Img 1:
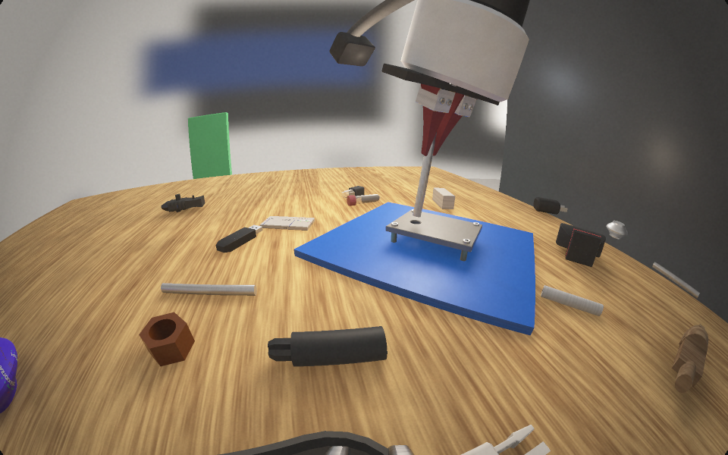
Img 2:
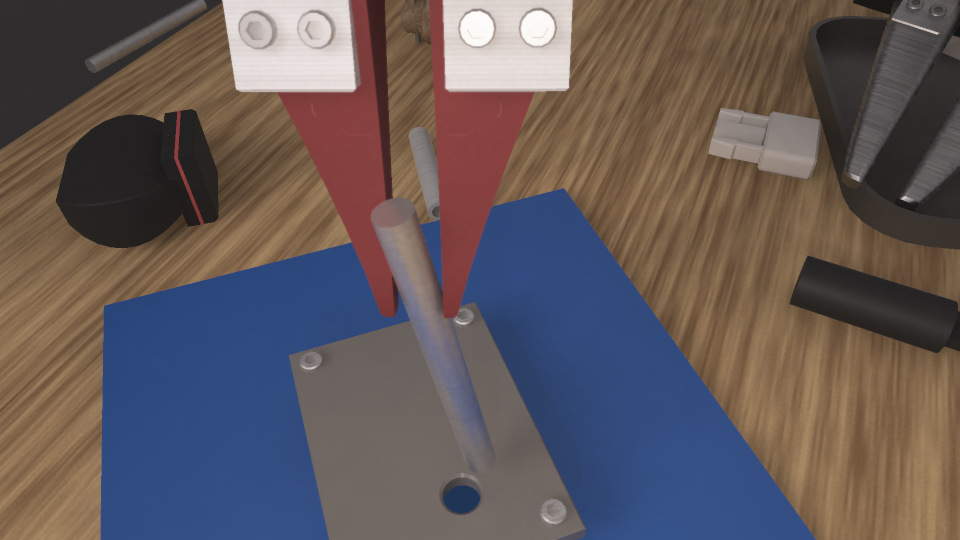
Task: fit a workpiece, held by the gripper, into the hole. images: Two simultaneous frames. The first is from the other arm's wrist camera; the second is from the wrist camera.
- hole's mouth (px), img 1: [415, 221]
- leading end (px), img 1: [416, 215]
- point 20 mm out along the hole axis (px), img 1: [417, 199]
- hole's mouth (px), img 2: [461, 493]
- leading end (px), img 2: [480, 459]
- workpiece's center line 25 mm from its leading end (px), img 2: [458, 395]
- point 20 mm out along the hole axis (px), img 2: [457, 448]
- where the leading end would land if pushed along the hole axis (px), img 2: [481, 476]
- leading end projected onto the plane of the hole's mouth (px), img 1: [415, 224]
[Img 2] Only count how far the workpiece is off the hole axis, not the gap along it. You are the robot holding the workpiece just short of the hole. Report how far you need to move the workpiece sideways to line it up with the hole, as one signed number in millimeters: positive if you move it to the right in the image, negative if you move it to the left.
-4.9 mm
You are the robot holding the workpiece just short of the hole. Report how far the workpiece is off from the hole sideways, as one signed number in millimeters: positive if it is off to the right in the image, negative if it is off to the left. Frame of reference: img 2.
+4.9 mm
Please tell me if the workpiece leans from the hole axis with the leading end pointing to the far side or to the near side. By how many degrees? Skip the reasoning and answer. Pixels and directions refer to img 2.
near side, 1°
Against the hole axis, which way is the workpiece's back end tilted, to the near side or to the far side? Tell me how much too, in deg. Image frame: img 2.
far side, 1°
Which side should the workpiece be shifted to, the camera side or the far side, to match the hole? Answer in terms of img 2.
The camera side, 4.0 mm.
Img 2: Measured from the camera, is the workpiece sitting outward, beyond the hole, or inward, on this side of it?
Outward
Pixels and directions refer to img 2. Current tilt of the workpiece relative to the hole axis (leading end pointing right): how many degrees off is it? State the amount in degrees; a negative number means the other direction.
+9
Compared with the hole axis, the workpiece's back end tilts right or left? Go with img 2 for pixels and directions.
left
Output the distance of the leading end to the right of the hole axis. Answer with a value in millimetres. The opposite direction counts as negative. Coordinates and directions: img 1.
+0.3
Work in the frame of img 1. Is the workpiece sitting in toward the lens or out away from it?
in
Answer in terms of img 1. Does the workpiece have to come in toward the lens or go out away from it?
out
